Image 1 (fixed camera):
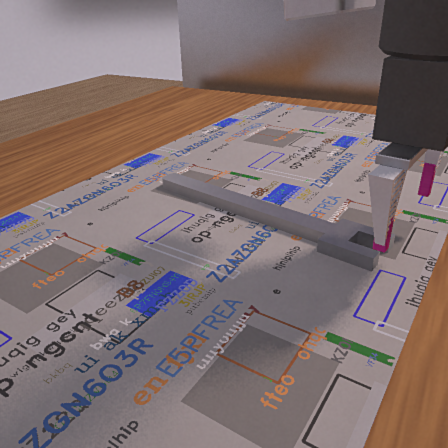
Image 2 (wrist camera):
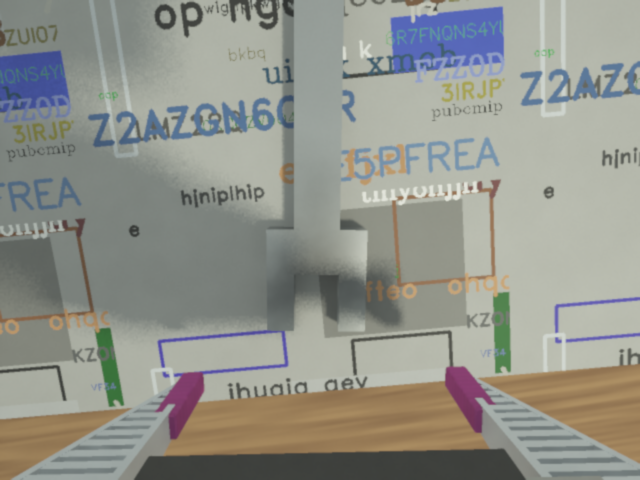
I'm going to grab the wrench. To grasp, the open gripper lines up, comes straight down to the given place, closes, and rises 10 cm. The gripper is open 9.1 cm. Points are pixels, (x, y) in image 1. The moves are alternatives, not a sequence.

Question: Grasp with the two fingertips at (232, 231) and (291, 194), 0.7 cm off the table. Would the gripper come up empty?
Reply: No.

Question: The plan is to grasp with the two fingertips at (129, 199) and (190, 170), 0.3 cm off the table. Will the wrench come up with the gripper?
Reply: No.

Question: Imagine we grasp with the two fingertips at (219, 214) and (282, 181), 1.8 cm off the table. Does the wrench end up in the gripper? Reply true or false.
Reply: false

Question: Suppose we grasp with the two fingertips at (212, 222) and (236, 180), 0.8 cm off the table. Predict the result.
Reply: It swings in the fingers, since they grip too far from its center of mass.

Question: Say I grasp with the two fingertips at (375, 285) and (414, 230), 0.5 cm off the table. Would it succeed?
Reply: No.

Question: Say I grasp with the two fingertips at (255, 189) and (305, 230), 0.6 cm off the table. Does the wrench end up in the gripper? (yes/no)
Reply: no

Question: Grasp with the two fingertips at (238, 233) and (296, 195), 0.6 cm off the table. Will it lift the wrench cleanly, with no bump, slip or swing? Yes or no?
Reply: Yes

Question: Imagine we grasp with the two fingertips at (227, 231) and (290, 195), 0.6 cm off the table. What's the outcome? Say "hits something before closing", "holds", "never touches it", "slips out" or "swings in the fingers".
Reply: holds

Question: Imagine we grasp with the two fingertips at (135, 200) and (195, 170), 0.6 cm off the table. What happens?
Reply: It swings in the fingers, since they grip too far from its center of mass.

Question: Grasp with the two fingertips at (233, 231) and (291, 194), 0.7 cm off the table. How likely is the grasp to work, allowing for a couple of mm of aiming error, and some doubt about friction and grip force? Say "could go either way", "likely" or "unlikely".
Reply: likely
